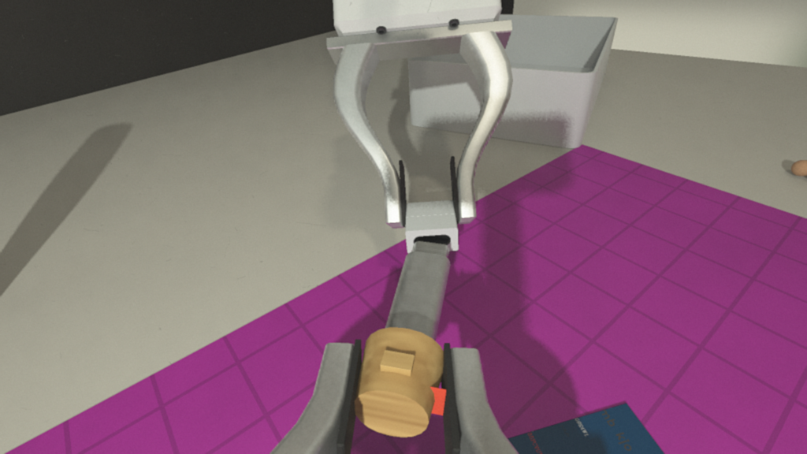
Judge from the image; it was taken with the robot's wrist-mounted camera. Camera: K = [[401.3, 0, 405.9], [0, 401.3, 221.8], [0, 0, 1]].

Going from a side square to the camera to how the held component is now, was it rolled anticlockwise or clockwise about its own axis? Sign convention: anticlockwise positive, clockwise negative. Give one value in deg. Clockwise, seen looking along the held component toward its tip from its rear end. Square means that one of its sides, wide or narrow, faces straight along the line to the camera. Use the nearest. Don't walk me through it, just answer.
8

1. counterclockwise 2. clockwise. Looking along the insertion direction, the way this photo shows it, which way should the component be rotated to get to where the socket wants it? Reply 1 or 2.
1

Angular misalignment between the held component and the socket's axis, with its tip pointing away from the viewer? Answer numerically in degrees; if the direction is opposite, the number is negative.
2

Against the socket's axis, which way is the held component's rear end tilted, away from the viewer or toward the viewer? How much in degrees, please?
2° toward

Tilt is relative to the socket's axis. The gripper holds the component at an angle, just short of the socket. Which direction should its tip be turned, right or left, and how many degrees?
Left, 10 degrees

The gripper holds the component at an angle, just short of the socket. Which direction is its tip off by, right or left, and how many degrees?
Right, 10 degrees

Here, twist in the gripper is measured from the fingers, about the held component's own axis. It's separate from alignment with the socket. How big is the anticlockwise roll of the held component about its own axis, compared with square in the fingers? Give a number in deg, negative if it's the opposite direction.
0

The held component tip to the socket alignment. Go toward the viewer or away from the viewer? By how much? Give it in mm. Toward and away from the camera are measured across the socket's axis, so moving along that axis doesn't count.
5.0 mm away

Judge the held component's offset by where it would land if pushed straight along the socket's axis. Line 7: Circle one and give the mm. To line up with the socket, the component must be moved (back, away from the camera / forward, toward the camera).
Back, away from the camera, 5.0 mm

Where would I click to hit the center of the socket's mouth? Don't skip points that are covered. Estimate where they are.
(432, 240)

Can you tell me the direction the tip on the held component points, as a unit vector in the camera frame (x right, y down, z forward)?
[0.19, -0.51, 0.84]

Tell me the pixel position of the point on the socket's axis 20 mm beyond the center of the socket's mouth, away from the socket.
(434, 270)

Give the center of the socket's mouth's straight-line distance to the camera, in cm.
17.5 cm

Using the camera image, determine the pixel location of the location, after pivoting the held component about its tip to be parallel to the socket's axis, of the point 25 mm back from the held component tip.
(434, 289)

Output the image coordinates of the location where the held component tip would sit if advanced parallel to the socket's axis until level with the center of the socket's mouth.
(430, 231)

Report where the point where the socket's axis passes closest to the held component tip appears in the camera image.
(433, 256)

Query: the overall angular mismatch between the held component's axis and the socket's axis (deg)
10
